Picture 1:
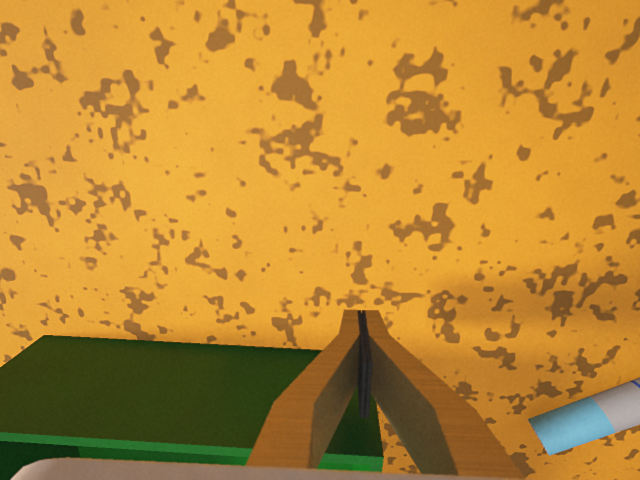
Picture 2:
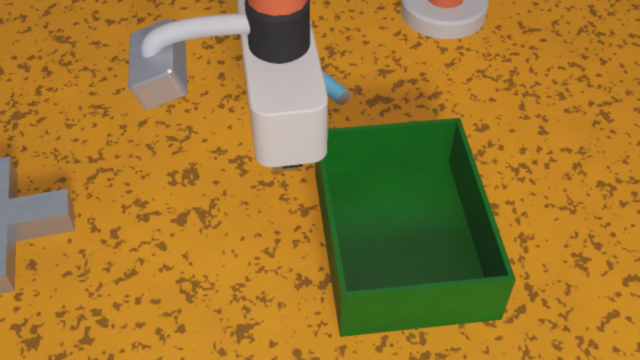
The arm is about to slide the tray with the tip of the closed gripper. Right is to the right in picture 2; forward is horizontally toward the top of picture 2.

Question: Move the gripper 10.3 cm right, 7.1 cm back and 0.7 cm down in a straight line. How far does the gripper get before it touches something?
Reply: About 1.8 cm
